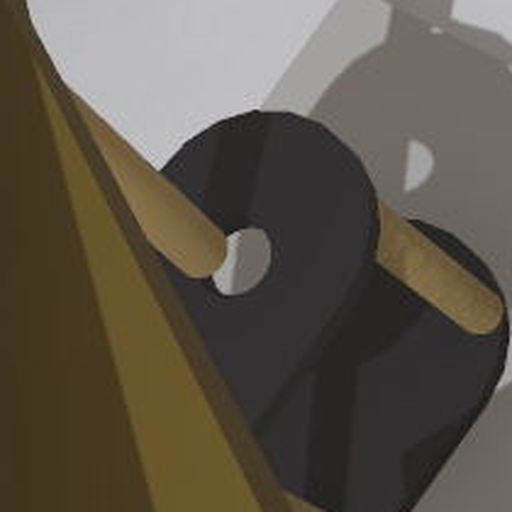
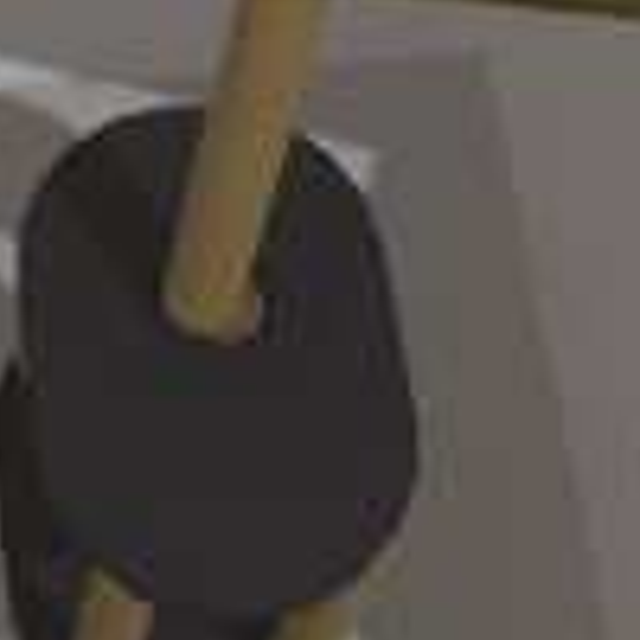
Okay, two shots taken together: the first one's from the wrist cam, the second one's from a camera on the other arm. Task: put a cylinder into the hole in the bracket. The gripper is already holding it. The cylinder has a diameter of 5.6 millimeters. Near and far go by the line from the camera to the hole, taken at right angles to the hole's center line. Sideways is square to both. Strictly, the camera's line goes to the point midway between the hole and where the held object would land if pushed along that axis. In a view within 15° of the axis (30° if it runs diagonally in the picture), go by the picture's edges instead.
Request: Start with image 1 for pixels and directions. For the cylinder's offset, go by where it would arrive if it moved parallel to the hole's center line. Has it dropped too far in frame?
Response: Yes

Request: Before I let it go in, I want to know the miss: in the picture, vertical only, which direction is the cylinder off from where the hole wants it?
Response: Down

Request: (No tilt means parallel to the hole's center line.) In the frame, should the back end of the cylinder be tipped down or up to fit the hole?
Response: down

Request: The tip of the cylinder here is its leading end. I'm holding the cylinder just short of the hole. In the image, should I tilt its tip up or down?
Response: Up

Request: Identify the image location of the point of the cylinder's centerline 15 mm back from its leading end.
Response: x=132, y=187

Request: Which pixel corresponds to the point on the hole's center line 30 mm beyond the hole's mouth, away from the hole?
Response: x=59, y=135

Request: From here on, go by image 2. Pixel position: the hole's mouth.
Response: x=215, y=293

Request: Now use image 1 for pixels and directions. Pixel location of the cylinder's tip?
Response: x=204, y=253

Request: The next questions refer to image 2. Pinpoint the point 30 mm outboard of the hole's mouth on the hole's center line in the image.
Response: x=276, y=86

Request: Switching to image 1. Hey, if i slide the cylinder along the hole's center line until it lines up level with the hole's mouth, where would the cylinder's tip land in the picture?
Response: x=214, y=260

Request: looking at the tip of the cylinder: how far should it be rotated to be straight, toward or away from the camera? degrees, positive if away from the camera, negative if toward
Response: -2°

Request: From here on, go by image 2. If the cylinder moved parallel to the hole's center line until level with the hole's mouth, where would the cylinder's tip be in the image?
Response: x=196, y=314

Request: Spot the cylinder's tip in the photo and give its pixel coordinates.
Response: x=200, y=302

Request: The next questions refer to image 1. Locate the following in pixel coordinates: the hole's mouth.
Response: x=234, y=256

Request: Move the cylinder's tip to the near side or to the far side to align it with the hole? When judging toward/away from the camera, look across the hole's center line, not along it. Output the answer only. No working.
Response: near side

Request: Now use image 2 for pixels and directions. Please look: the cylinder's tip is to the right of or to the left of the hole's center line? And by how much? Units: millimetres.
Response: left, 0.9 mm

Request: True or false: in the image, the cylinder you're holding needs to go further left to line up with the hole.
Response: False

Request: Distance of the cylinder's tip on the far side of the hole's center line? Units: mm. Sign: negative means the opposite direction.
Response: -2.0
